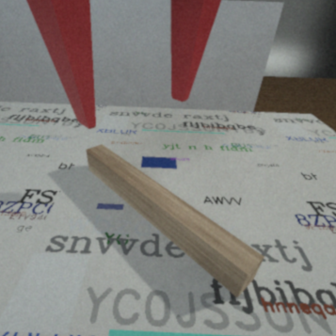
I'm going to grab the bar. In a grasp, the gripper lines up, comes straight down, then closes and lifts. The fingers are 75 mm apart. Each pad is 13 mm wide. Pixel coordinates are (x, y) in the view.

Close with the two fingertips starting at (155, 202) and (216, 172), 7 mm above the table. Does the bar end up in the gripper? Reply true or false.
false
